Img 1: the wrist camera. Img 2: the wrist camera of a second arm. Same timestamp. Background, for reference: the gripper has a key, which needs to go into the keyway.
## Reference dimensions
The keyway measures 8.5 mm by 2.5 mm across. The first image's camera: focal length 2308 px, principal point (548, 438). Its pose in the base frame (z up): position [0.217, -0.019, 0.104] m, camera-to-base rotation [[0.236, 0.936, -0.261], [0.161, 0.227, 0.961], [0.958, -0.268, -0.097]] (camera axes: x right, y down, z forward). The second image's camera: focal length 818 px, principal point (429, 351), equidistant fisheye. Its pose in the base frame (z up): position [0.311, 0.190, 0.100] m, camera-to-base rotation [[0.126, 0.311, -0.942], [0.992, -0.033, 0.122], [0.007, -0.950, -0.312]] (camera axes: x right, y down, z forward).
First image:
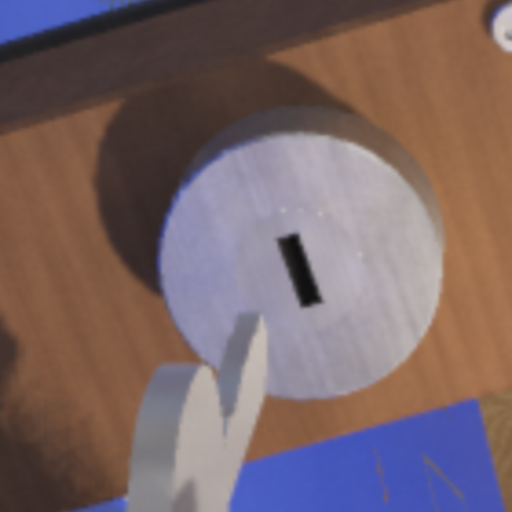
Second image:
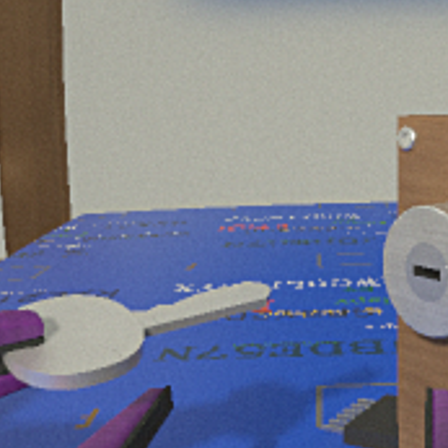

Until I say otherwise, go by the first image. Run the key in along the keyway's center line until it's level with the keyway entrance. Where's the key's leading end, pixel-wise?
(290, 206)

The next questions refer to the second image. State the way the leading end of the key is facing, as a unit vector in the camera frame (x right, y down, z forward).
[0.72, -0.24, 0.66]

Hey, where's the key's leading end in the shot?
(267, 290)

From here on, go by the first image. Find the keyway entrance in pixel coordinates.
(299, 270)

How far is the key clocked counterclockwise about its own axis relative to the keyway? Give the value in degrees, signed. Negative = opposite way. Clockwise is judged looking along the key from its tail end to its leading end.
-17

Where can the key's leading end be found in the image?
(255, 341)

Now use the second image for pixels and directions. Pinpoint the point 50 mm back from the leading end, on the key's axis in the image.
(37, 347)

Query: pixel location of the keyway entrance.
(426, 272)

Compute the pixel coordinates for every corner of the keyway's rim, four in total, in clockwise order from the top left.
(413, 264), (439, 270), (439, 281), (413, 275)

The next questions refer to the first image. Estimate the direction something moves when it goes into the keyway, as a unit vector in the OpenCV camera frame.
[-0.02, -0.41, 0.91]

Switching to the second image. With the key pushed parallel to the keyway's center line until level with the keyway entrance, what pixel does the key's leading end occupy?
(405, 262)

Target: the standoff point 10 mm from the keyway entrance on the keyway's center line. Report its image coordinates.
(395, 279)

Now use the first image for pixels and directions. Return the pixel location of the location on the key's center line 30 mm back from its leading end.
(207, 472)

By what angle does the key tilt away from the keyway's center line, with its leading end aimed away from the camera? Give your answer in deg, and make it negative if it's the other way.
1

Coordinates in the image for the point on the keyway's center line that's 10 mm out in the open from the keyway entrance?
(292, 303)

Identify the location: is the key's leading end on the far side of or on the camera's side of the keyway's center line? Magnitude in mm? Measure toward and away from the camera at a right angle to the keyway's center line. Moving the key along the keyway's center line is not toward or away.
camera's side, 6.8 mm

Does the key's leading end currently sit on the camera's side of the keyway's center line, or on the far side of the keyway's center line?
camera's side

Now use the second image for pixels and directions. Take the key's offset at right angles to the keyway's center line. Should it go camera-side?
Yes.

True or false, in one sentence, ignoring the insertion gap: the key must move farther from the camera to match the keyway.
False, it must not move farther from the camera.
